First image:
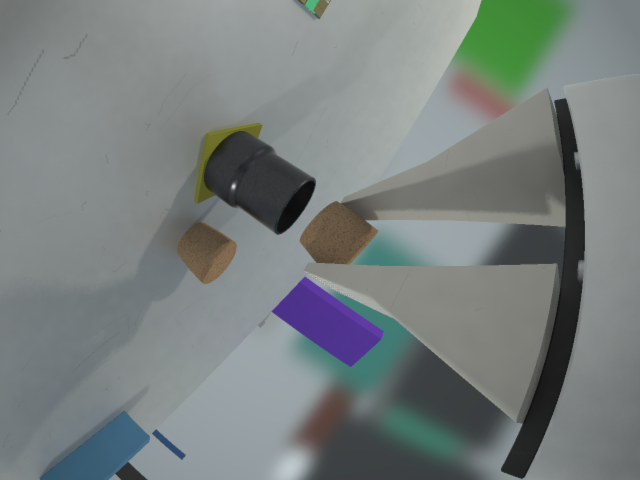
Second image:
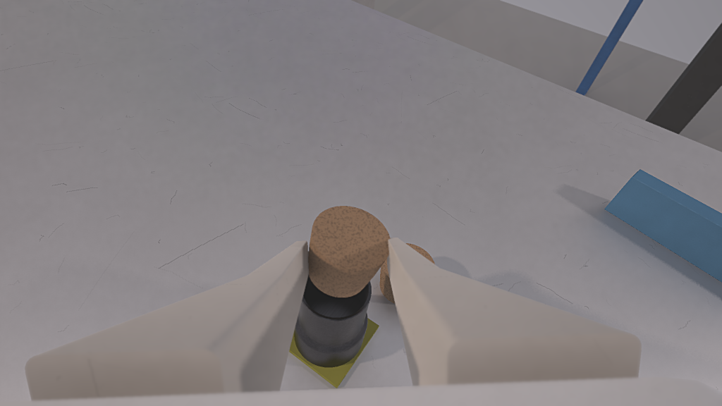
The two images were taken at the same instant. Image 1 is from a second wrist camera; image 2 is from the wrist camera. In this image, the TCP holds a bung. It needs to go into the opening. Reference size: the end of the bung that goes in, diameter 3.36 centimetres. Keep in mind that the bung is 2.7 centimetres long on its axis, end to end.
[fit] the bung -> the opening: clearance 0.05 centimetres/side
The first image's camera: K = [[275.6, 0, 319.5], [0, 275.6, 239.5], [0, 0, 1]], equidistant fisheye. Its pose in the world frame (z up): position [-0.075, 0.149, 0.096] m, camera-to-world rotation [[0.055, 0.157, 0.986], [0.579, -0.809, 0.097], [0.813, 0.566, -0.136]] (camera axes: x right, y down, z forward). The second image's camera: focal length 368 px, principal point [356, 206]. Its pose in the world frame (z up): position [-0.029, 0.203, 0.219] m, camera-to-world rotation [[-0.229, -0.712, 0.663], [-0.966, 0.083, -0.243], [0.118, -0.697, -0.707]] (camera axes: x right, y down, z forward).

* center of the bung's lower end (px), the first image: [319, 222]
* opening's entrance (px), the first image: [296, 207]
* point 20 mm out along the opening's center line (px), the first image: [326, 227]
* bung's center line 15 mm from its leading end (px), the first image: [339, 241]
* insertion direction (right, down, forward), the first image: [-0.81, -0.57, 0.14]
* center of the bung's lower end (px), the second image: [338, 269]
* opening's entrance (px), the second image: [335, 286]
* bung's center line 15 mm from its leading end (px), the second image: [345, 251]
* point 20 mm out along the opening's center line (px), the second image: [338, 263]
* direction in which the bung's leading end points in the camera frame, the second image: [-0.27, 0.68, 0.69]
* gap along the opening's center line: 15.5 mm
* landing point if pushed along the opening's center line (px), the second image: [335, 287]
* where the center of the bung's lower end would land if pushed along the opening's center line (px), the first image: [296, 206]

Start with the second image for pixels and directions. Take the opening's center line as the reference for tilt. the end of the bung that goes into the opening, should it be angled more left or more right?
right

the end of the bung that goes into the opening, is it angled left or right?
left

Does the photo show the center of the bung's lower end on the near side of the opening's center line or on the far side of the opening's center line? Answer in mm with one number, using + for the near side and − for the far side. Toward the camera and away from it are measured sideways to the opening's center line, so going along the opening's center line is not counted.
0.4

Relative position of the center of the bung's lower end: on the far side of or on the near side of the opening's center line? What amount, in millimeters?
near side, 0.4 mm

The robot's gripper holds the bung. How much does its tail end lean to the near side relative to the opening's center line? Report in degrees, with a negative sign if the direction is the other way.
-0.8
